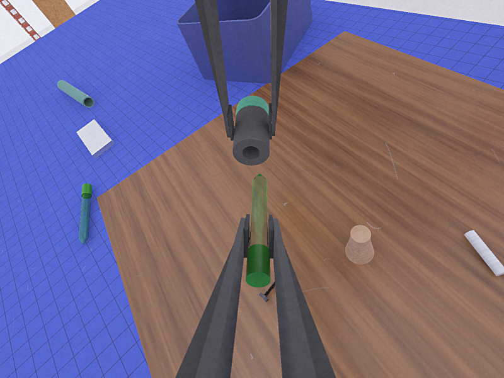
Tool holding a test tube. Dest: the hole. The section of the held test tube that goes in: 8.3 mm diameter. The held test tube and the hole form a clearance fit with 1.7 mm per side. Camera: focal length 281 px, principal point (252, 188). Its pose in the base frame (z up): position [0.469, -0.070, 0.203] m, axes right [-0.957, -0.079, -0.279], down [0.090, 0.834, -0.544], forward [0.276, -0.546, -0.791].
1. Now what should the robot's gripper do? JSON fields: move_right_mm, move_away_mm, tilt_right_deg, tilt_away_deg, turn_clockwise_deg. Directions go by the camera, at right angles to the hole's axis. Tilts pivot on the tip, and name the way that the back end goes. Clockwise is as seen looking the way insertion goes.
{"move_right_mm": -6.0, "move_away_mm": -1.7, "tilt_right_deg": 1, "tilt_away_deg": 15, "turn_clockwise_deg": 0}
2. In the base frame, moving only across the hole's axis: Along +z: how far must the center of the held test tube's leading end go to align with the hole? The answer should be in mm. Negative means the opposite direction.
3.3
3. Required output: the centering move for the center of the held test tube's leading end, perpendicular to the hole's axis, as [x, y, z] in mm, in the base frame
[5.3, 0.2, 3.3]
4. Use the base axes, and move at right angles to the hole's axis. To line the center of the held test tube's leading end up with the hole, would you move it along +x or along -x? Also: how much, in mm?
+x, 5.3 mm
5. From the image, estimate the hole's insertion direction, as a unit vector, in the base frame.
[0.08, -0.99, -0.09]
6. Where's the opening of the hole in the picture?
(251, 152)
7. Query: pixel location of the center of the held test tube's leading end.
(259, 175)
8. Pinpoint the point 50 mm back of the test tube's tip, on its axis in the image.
(258, 231)
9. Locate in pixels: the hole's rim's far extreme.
(251, 159)
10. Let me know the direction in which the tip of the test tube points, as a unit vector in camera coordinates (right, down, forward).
[0.03, -0.58, 0.81]
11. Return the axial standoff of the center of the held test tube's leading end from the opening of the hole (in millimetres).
18.0 mm
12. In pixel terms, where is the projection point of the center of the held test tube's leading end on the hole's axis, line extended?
(250, 173)
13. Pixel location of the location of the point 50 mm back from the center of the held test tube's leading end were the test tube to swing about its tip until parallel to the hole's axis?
(259, 247)
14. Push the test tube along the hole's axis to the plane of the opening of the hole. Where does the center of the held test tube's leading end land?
(260, 154)
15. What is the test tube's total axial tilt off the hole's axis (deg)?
14.9 degrees
